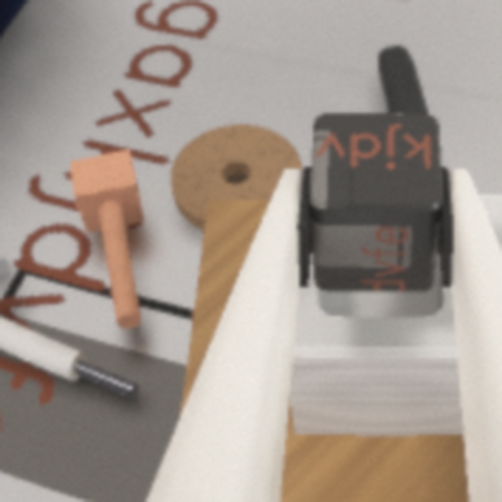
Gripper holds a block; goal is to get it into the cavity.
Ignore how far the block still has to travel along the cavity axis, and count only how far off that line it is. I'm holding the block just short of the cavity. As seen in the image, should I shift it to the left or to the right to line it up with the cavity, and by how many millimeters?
To the right, 1.2 mm

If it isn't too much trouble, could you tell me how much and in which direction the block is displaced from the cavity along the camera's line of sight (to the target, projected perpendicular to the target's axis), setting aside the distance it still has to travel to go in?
5.7 mm toward the camera

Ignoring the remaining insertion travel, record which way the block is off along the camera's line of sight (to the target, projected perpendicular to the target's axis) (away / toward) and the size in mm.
Toward, 5.7 mm

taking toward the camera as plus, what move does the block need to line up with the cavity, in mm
-5.7 mm
